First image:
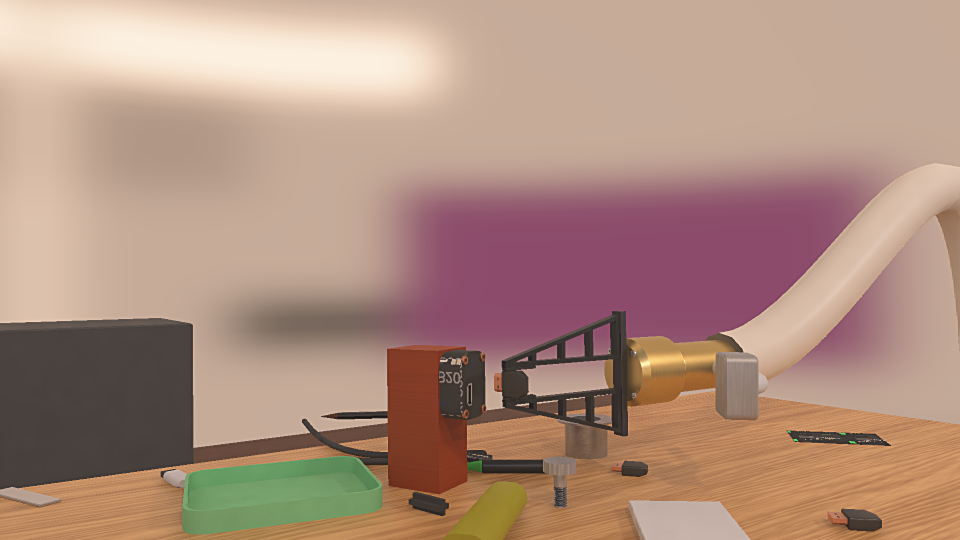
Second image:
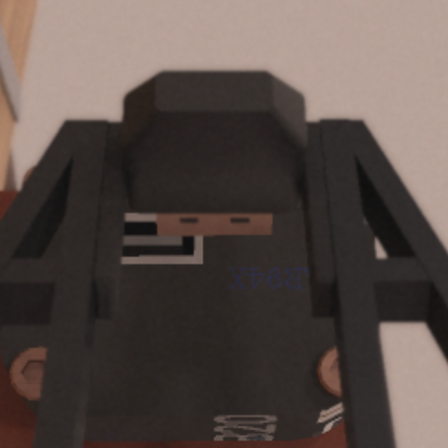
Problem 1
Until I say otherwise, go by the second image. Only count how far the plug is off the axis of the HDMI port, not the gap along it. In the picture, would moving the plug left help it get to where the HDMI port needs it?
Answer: Yes
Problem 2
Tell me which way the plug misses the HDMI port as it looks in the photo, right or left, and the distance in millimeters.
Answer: Right, 10 millimeters
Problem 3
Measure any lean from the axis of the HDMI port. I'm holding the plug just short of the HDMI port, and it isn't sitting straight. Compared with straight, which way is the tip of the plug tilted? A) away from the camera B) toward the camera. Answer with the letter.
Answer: B
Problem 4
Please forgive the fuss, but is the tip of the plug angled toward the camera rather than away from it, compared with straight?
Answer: Yes
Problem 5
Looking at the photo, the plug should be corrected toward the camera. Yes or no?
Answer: No
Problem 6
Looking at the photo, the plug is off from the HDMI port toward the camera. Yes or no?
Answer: Yes
